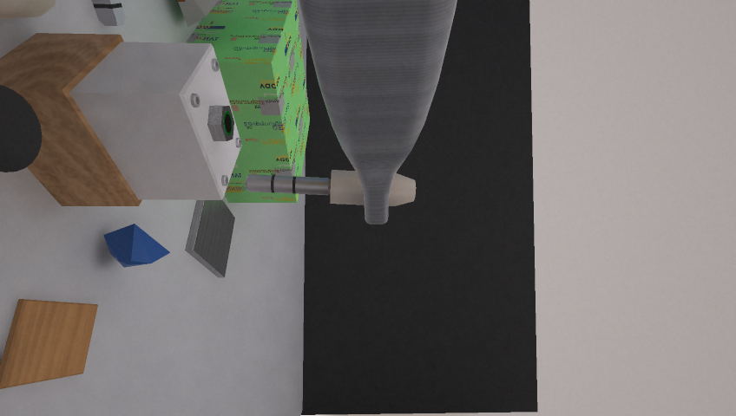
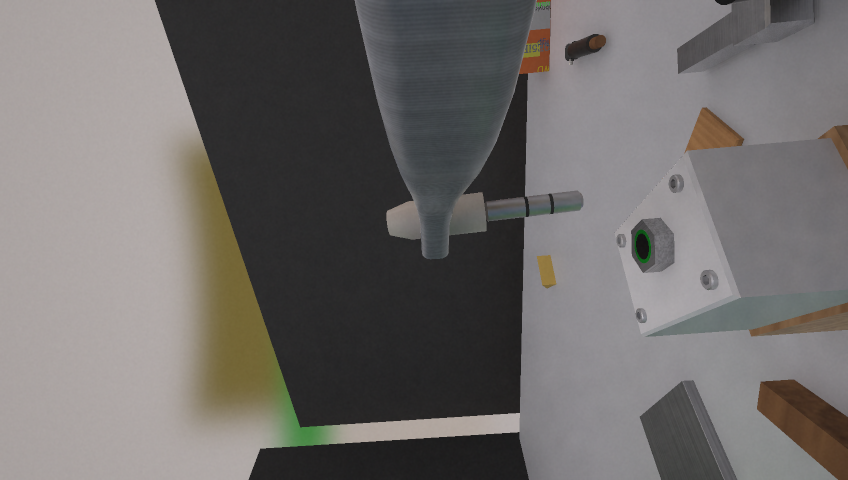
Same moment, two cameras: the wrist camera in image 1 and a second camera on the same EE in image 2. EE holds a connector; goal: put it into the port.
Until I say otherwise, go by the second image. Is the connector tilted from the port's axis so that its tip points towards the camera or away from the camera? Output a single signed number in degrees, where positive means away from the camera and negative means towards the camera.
-3
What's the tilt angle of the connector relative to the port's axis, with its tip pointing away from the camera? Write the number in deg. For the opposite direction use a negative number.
-3
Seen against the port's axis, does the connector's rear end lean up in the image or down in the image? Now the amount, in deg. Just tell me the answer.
Down, 2°
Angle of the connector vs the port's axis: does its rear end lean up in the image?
No
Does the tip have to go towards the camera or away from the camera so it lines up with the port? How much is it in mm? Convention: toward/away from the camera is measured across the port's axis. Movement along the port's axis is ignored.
Towards, 18.2 mm
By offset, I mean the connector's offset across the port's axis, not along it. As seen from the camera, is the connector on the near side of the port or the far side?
far
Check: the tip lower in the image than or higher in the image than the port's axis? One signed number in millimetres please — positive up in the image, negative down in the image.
14.6
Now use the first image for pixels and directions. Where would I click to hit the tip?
(246, 182)
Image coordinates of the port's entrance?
(228, 123)
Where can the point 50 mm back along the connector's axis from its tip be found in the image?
(385, 189)
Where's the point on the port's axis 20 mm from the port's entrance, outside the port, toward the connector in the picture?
(281, 123)
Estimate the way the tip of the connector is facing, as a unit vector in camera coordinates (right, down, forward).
[-1.00, -0.04, -0.08]
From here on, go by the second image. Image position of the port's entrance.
(642, 246)
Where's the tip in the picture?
(581, 200)
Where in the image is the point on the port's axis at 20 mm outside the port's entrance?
(566, 252)
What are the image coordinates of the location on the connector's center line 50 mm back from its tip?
(421, 219)
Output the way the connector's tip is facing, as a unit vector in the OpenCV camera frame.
[0.99, -0.11, -0.10]
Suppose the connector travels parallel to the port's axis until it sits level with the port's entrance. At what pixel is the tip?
(610, 197)
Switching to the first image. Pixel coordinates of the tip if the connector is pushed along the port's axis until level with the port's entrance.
(222, 182)
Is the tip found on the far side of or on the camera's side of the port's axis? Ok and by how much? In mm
Camera's side, 9.1 mm
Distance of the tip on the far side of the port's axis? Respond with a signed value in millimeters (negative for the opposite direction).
-9.1
